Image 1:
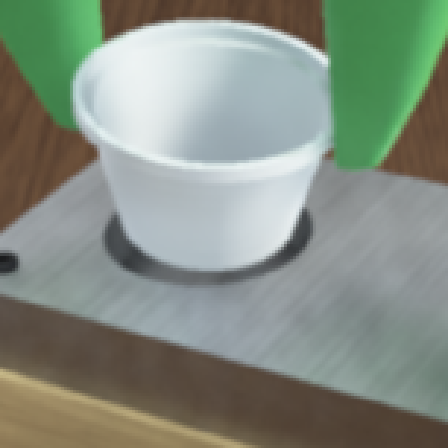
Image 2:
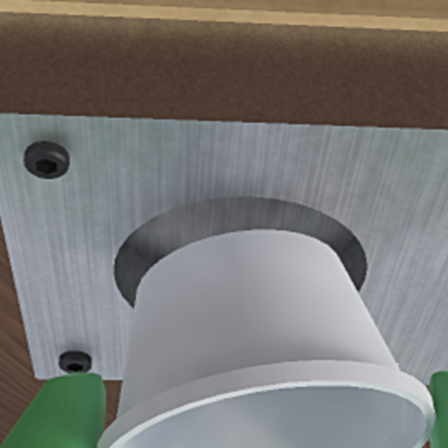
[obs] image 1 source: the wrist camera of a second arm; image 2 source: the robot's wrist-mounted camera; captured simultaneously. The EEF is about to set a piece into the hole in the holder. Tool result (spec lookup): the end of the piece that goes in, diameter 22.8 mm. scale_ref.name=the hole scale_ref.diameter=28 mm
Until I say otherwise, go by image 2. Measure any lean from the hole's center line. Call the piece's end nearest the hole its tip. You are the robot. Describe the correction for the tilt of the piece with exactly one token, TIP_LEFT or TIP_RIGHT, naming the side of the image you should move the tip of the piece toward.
TIP_RIGHT

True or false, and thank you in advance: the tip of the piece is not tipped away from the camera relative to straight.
True

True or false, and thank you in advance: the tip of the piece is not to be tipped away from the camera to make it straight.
False

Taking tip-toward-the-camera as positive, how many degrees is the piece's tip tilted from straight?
3 degrees
